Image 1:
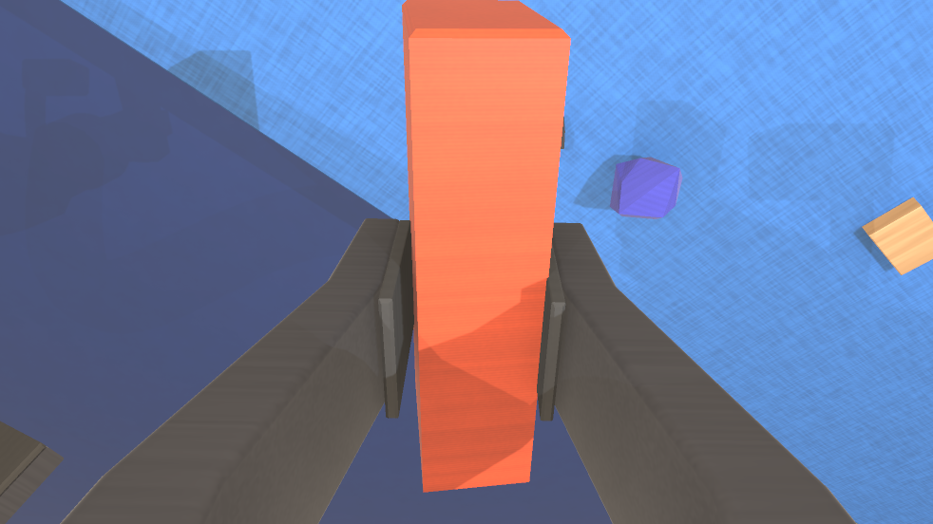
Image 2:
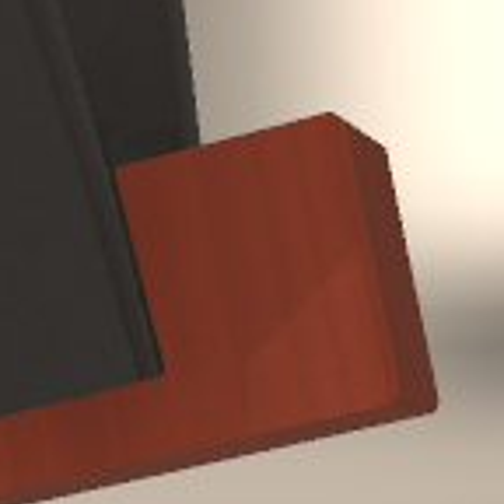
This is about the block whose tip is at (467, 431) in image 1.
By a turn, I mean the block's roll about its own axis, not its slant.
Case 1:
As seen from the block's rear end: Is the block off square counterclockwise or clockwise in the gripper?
counterclockwise
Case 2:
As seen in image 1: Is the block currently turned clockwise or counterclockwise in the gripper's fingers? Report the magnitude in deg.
8.0° counterclockwise
